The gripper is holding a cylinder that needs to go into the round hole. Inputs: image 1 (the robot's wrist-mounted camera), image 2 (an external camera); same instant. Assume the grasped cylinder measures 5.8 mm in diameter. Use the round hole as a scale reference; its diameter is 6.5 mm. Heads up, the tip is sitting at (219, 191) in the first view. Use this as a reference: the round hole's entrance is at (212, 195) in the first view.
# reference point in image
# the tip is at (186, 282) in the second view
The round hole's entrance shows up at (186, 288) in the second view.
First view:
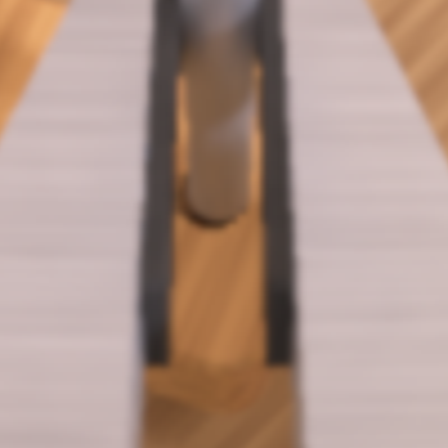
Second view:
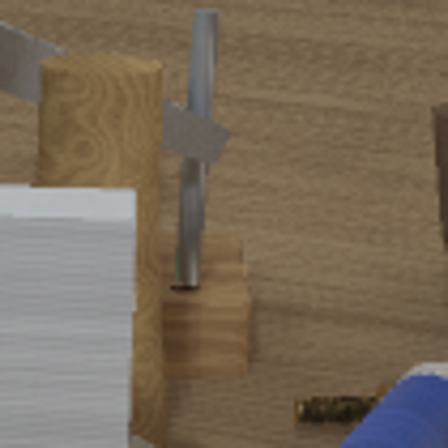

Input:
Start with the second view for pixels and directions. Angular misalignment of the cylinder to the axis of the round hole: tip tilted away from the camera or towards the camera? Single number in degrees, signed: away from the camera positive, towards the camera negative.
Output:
0
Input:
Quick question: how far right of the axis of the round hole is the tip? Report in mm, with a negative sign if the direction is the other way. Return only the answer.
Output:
0.0
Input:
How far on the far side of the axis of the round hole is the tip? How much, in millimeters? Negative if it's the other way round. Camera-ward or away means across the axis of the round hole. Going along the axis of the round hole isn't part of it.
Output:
-0.8
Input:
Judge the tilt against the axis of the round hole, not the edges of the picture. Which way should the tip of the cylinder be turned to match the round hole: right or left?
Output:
Right
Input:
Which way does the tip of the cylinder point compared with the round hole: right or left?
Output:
Left
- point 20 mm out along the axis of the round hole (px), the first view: (208, 108)
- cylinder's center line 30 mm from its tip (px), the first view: (218, 36)
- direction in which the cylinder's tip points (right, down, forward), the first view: [0.00, 0.57, 0.82]
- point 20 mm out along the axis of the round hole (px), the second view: (189, 199)
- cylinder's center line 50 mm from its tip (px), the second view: (203, 54)
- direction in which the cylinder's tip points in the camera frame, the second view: [-0.06, 0.93, 0.35]
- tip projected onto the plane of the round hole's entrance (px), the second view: (186, 289)
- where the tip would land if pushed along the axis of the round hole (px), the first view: (220, 198)
